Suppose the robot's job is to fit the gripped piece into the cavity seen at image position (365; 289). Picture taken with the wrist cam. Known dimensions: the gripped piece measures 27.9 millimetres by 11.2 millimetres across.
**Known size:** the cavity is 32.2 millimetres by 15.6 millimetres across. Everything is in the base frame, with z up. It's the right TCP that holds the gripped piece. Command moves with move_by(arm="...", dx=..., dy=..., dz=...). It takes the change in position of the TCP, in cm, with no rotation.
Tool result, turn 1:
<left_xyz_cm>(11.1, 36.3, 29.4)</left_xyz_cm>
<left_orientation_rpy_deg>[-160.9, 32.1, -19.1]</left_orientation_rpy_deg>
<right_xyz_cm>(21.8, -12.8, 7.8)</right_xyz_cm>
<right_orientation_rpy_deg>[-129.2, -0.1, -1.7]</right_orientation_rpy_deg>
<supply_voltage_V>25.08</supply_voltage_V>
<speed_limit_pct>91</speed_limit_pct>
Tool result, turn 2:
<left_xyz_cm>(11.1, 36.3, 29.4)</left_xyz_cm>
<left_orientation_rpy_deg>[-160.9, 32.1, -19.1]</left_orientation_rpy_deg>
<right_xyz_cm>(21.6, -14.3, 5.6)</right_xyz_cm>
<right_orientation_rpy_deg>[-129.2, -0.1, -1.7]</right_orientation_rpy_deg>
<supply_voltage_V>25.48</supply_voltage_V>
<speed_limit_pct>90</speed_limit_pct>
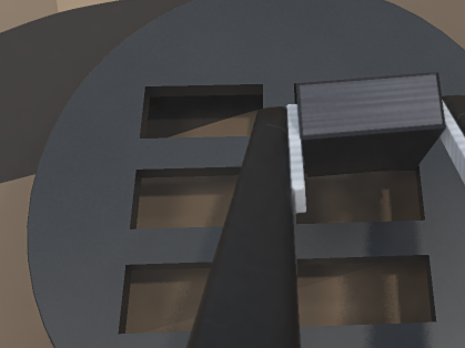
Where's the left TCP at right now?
(11.1, 36.3, 29.4)

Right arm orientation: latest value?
[-129.2, -0.1, -1.7]

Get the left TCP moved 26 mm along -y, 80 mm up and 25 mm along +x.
move_by(arm="left", dx=2.5, dy=-2.6, dz=8.0)
